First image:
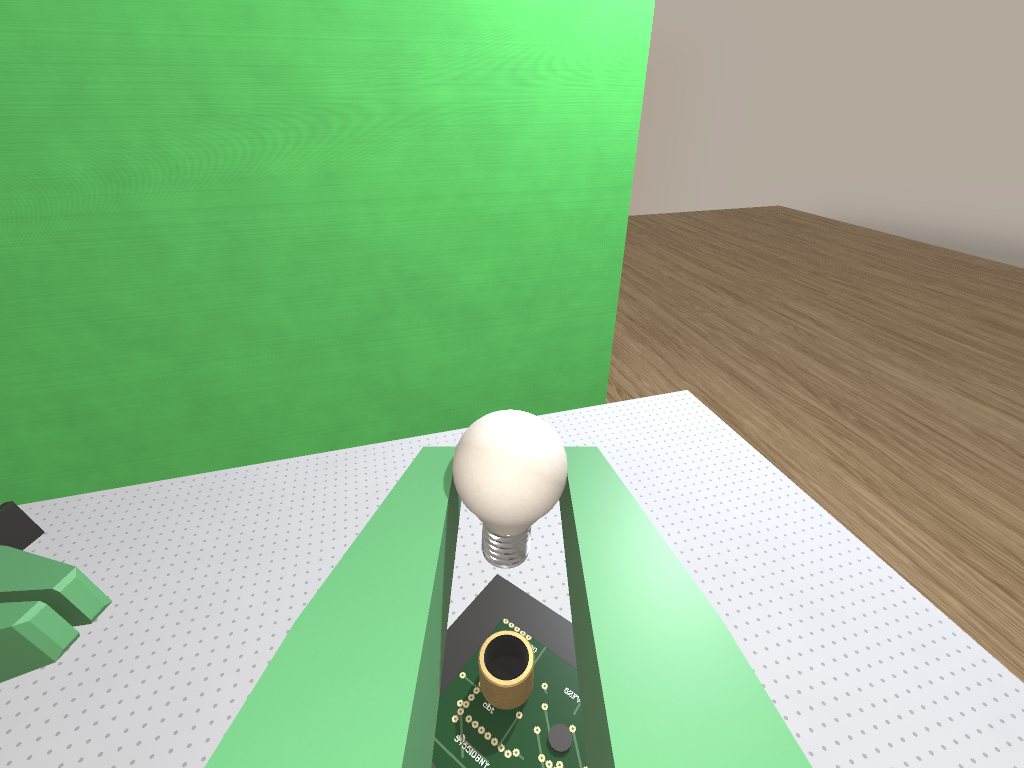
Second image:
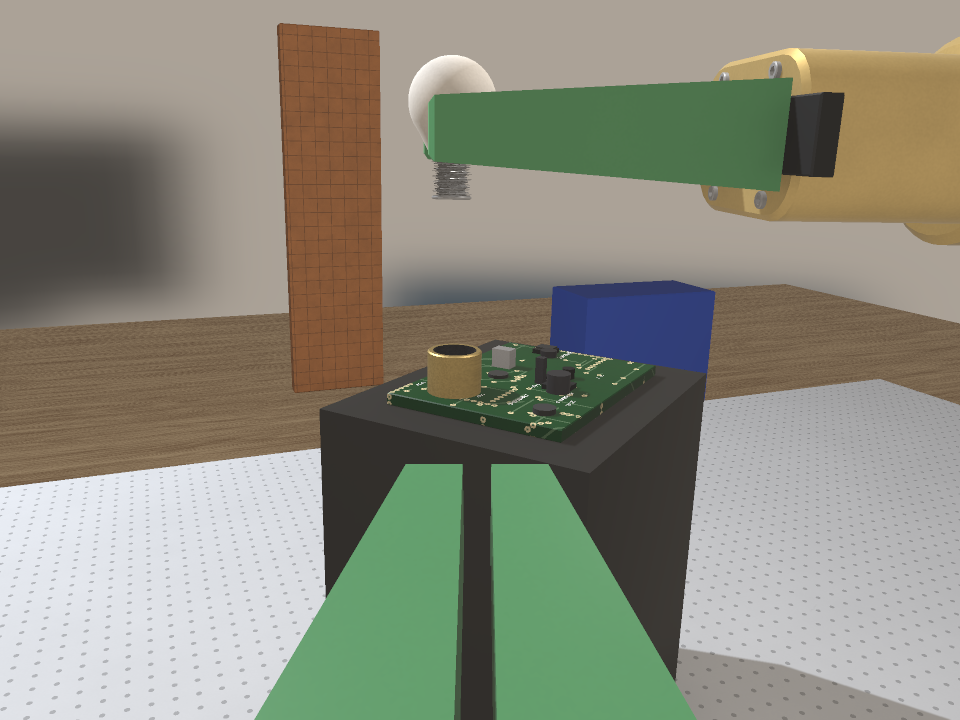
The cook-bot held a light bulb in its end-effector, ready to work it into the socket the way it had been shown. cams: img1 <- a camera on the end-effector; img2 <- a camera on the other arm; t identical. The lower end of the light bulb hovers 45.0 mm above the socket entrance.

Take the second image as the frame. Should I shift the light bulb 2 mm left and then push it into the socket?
Not yet. That move goes the wrong way. Swing the light bulb's rear end 3 degrees towards the camera, pivoting on its leading end. Shift the light bulb 2 mm right. Then push it straight in.
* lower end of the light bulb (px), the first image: [505, 549]
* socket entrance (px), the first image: [506, 656]
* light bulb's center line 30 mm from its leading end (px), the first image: [510, 455]
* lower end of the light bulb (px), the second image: [451, 199]
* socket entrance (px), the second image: [454, 349]
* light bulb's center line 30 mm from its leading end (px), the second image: [452, 90]
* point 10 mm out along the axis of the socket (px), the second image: [455, 317]
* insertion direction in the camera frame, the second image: [-0.02, 0.96, 0.26]
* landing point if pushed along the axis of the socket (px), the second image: [449, 349]
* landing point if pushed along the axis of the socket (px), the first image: [506, 651]
